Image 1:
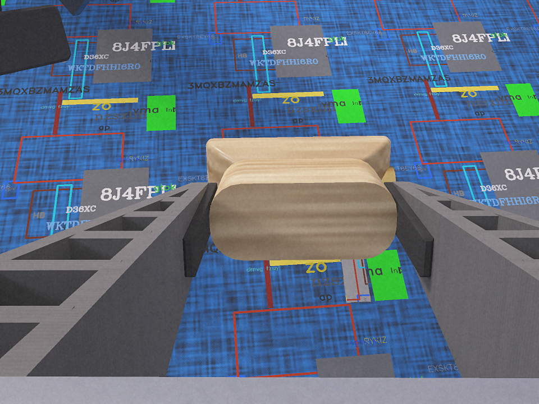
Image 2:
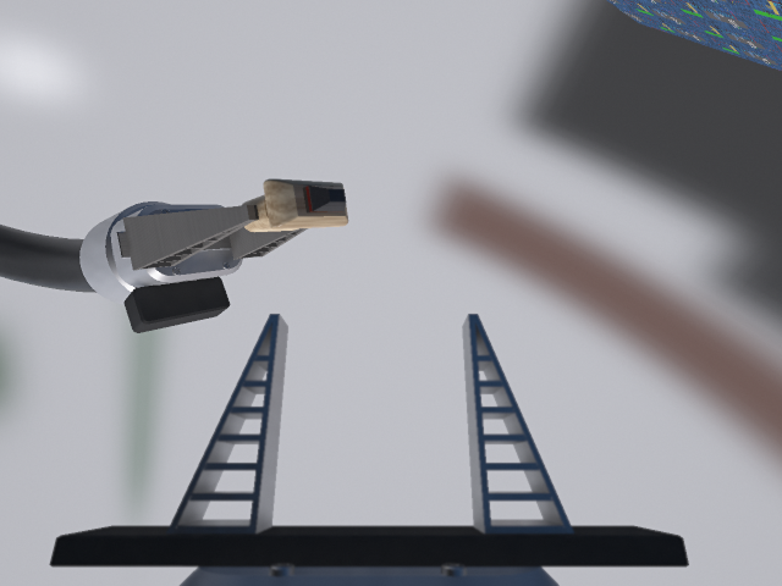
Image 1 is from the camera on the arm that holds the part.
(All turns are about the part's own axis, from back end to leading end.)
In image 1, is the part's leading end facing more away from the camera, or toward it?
away

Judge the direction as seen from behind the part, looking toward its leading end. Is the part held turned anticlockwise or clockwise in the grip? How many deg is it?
anticlockwise, 1 degree
